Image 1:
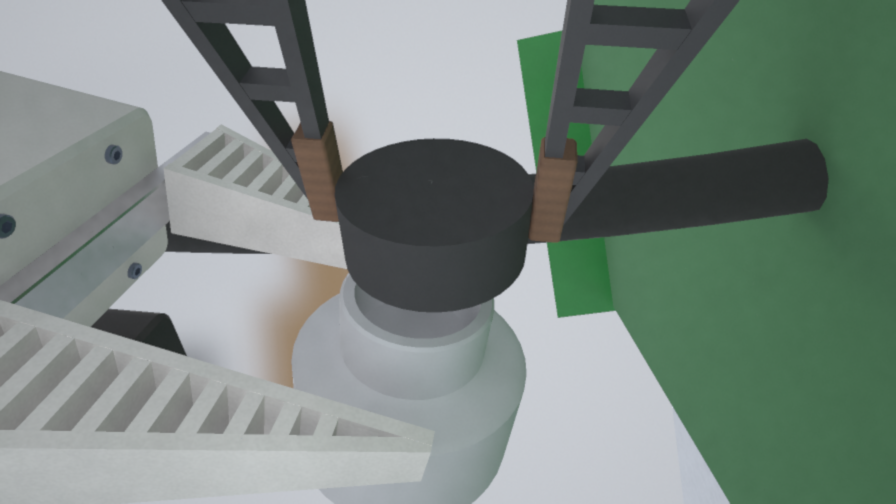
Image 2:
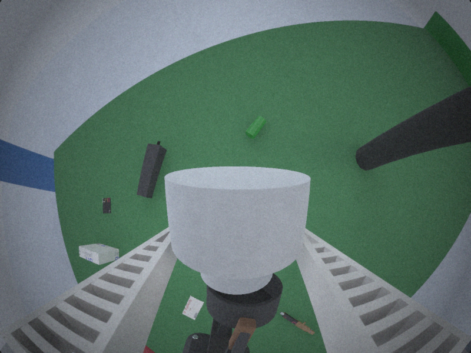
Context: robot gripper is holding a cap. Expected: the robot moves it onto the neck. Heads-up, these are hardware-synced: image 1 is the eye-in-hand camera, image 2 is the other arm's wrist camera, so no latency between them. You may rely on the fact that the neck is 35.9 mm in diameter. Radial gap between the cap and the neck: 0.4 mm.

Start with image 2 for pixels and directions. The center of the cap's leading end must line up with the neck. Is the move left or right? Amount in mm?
4.6 mm left

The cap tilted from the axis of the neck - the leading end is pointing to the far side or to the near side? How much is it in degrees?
6 deg to the far side

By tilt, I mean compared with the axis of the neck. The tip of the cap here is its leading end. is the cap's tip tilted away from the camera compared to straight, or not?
yes

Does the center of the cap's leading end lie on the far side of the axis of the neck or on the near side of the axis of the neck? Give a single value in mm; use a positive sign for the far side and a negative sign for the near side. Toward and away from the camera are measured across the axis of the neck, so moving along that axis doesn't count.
2.3
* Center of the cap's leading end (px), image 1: (435, 248)
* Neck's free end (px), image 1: (418, 292)
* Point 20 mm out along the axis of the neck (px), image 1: (426, 220)
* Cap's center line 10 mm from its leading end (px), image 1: (434, 212)
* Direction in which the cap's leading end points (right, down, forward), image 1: [0.00, 0.77, 0.64]
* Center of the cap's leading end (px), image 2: (245, 281)
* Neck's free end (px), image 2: (236, 270)
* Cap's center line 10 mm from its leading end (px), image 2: (243, 295)
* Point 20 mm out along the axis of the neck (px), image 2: (236, 297)
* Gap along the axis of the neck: 9.9 mm
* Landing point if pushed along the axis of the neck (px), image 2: (245, 268)
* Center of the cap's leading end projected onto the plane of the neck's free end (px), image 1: (431, 282)

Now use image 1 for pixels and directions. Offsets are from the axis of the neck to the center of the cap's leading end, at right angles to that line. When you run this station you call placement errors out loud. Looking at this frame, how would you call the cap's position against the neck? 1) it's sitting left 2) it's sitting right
2

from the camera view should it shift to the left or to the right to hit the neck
to the left
